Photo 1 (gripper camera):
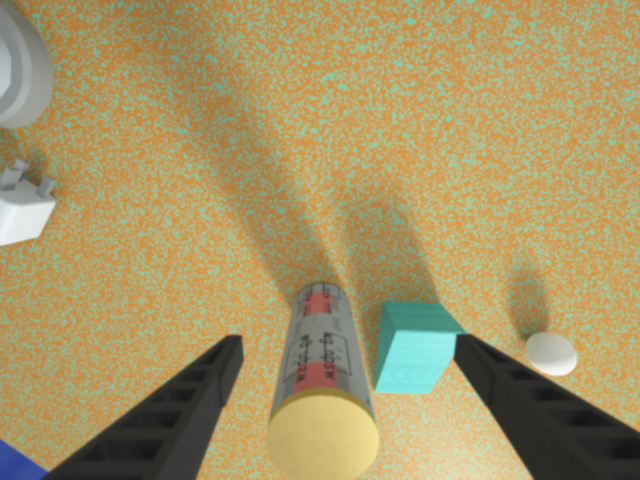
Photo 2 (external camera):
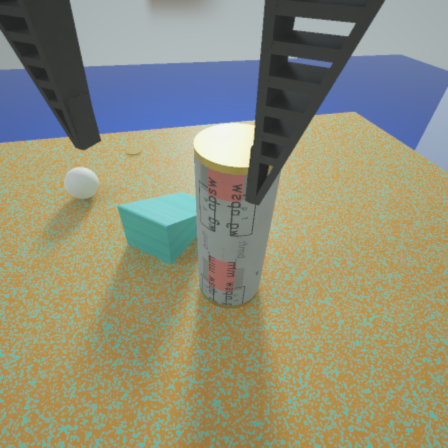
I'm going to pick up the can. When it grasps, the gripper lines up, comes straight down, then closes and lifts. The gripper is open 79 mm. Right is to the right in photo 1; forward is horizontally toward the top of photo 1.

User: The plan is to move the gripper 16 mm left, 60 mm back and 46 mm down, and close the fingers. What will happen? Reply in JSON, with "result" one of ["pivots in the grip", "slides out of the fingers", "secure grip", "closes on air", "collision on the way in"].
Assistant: {"result": "secure grip"}

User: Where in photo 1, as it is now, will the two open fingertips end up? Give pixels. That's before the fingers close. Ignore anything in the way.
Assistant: (243, 389) and (378, 389)

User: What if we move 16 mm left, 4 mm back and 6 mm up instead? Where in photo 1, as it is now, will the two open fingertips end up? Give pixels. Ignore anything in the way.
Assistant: (195, 368) and (417, 367)

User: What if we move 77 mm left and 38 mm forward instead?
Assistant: (12, 249) and (242, 248)

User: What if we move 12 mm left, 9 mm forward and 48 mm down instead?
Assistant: (243, 278) and (392, 277)

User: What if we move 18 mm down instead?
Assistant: (254, 323) and (435, 322)
